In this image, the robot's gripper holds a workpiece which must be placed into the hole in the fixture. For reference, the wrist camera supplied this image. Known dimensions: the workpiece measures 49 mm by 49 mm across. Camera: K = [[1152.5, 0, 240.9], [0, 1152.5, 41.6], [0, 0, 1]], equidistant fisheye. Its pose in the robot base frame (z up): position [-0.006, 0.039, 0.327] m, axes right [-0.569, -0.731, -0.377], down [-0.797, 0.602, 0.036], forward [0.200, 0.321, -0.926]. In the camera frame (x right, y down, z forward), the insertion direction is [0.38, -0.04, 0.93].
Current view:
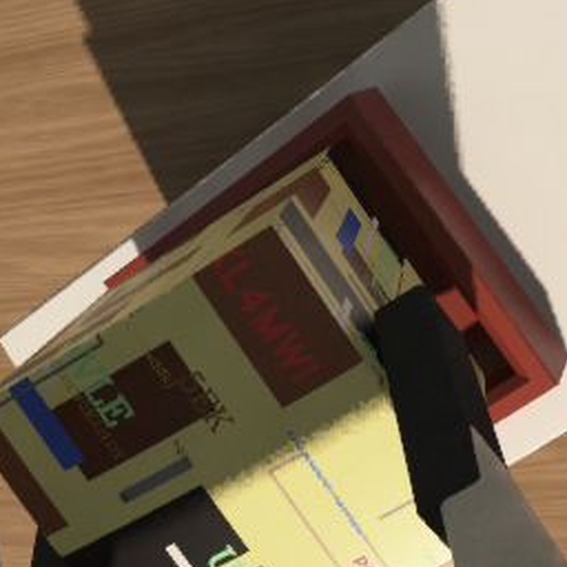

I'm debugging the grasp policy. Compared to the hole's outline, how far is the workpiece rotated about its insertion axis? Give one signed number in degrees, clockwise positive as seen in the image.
4°
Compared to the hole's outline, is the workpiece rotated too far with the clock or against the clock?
with
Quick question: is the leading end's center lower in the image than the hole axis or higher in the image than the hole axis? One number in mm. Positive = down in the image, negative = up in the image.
-2
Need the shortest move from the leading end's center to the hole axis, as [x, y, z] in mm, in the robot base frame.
[-2.9, 0.0, 0.0]
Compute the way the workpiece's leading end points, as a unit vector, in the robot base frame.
[0.13, 0.15, -0.98]
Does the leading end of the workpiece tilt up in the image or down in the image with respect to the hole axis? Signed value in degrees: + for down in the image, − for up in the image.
-1
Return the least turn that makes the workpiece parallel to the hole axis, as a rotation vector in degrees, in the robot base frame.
[-9, 8, 0]
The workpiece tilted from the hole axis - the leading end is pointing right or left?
Left
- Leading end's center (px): (293, 334)
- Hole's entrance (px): (317, 334)
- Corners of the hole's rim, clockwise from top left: (136, 291), (343, 136), (515, 377), (291, 511)
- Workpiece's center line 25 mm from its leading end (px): (271, 380)
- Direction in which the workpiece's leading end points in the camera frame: [0.18, -0.05, 0.98]
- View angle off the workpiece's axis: 19 degrees
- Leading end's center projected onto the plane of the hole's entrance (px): (308, 322)
